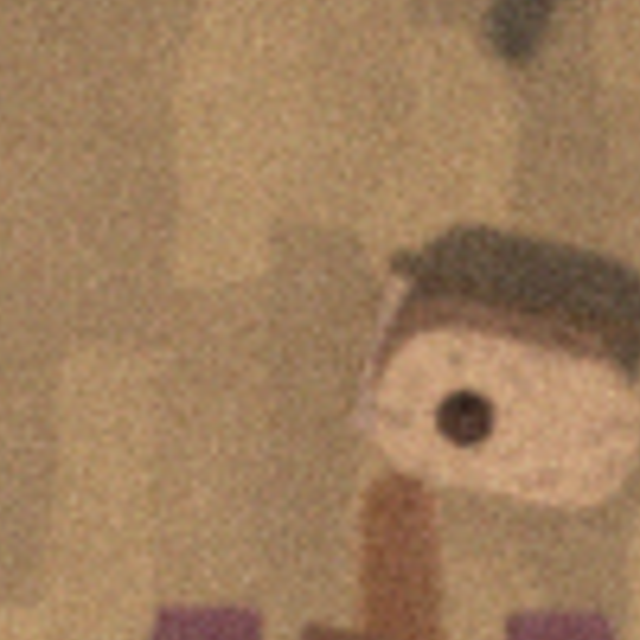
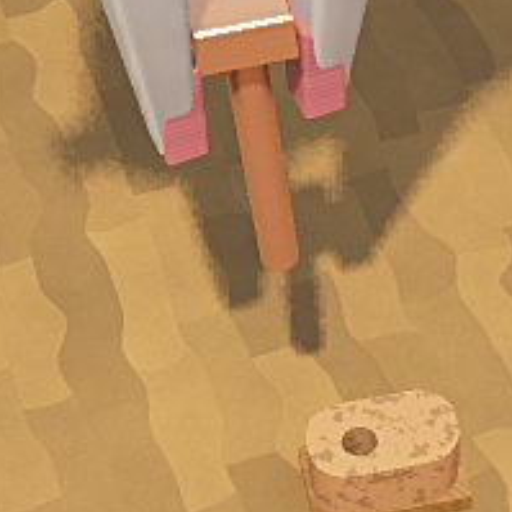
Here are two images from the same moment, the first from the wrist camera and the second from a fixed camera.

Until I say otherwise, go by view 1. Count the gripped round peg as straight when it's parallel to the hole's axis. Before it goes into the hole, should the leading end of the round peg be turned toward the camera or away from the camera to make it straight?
toward

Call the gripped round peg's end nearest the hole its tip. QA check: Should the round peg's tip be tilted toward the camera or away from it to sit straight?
The tip should be tilted 3.7° toward the camera.

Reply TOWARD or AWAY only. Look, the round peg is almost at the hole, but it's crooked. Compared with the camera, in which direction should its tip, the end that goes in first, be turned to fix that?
TOWARD

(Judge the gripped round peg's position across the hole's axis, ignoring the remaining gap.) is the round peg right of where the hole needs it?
no

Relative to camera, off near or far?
Near
